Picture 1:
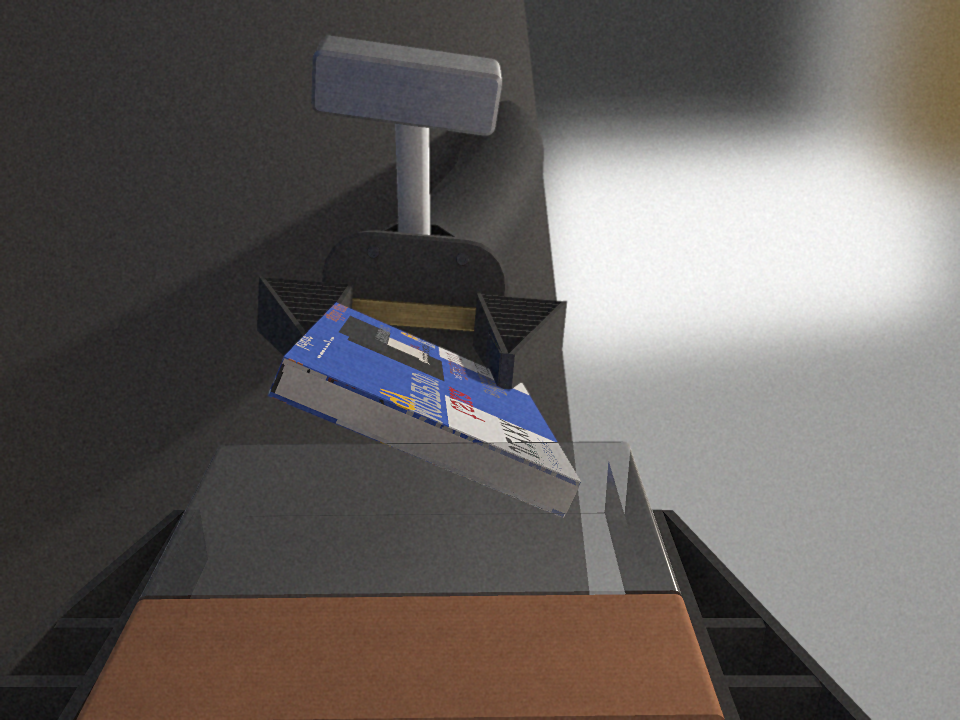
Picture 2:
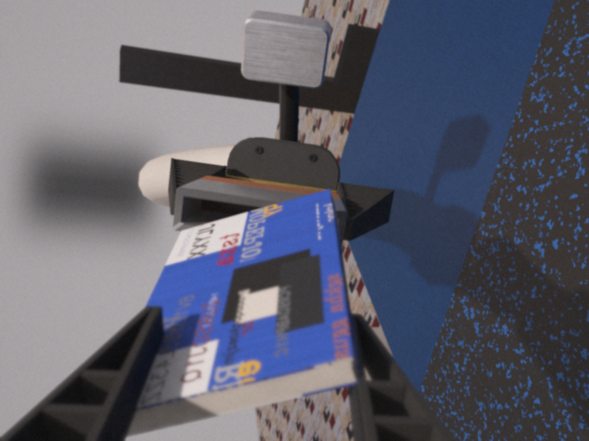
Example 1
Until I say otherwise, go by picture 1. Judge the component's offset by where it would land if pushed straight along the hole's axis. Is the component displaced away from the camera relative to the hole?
No
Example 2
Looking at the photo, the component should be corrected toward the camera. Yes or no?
No
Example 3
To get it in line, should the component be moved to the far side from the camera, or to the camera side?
To the far side from the camera, 2.6 mm.
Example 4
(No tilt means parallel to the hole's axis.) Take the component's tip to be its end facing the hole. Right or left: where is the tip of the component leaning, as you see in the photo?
right
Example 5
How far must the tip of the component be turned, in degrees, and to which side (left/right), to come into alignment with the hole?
2 degrees, left
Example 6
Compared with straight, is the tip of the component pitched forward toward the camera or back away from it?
The tip is pitched forward toward the camera.
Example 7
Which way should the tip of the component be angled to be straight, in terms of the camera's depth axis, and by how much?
Away from the camera, 15°
